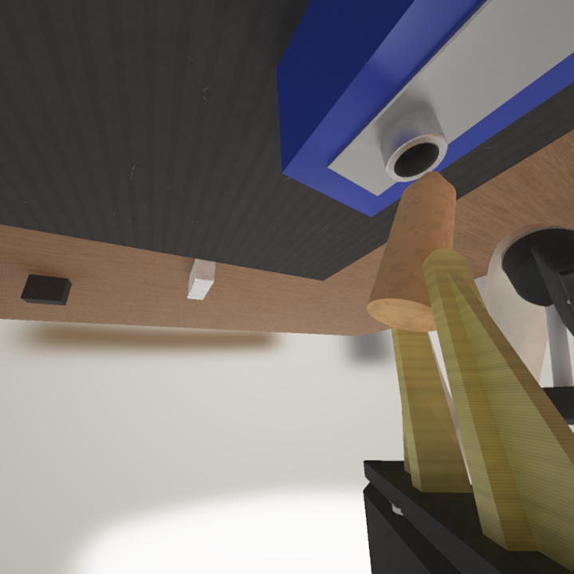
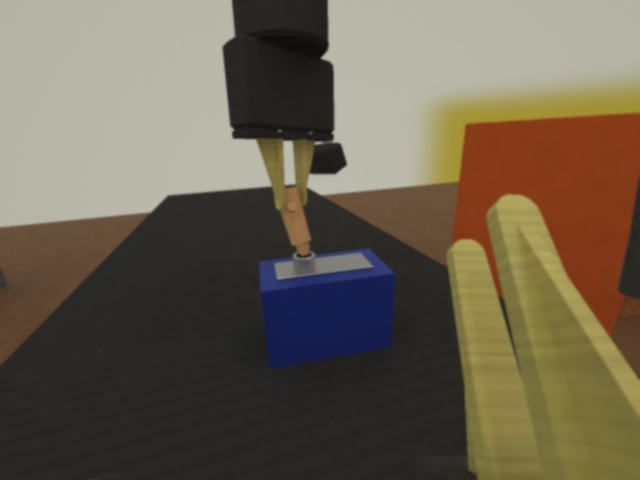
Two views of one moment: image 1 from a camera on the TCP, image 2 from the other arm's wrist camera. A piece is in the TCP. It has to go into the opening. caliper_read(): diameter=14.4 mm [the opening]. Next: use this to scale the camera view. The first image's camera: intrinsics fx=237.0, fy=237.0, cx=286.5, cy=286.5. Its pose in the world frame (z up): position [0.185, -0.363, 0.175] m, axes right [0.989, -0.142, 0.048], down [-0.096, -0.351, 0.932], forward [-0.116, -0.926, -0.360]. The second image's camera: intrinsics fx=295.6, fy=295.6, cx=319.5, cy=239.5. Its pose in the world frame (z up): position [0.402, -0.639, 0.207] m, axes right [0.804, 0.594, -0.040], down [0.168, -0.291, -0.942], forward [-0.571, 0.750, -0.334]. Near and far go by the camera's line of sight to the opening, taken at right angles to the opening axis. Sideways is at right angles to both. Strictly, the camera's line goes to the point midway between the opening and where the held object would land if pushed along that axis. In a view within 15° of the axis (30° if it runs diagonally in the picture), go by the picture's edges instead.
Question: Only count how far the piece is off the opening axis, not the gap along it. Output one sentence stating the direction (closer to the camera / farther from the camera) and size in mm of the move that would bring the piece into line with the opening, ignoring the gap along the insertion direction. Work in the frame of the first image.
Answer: Move it 9.2 mm closer to the camera.
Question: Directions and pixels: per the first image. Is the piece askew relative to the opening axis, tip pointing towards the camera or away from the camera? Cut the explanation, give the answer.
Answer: Away
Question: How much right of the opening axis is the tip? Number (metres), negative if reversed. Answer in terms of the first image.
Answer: +0.0029
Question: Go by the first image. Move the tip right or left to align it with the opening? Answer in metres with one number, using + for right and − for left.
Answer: -0.0029
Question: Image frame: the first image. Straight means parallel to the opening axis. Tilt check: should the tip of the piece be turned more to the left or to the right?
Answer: left
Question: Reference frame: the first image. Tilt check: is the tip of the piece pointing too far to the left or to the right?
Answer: right
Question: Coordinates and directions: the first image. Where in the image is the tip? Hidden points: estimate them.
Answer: [431, 178]
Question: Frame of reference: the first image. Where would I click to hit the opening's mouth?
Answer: [415, 161]
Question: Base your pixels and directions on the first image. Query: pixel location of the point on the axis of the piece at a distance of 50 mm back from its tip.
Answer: [410, 282]
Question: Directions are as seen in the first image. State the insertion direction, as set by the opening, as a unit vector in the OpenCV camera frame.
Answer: [-0.05, -0.93, 0.36]
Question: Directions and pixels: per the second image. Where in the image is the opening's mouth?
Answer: [303, 254]
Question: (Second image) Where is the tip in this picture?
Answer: [305, 255]
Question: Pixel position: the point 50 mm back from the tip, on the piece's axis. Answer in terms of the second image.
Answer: [289, 203]
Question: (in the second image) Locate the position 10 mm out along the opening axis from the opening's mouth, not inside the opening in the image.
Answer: [303, 245]
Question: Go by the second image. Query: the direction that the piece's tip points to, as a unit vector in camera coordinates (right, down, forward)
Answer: [0.29, 0.96, 0.00]
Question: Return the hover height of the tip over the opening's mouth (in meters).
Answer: 0.0037 m
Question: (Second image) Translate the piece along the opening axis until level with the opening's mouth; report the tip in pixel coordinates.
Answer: [305, 258]
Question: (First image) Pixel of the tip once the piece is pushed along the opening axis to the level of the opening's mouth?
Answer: [428, 171]
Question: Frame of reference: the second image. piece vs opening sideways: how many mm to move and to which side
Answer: 1.3 mm, left
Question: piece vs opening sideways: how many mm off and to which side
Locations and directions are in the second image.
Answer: 1.3 mm, right
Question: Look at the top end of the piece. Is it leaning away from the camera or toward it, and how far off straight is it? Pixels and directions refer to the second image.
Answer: Away from the camera, 20 degrees
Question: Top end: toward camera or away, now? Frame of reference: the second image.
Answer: away
